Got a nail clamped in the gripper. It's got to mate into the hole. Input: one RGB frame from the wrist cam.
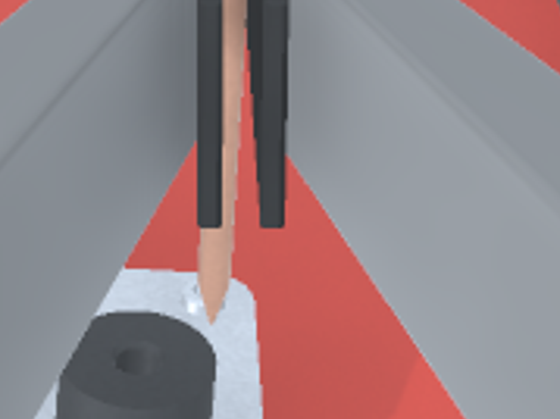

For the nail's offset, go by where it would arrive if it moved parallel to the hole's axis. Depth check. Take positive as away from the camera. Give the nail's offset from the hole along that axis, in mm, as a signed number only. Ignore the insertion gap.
+1
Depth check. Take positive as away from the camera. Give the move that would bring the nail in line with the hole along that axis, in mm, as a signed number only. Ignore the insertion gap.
-1
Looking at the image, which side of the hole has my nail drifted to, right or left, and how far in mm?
Right, 6 mm
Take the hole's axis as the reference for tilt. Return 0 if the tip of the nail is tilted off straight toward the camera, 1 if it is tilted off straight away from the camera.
1
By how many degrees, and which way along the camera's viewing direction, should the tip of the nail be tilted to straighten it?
5° toward the camera
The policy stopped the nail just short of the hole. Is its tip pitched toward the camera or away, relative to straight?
Its tip is pitched away from the camera.
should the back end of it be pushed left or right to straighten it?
right
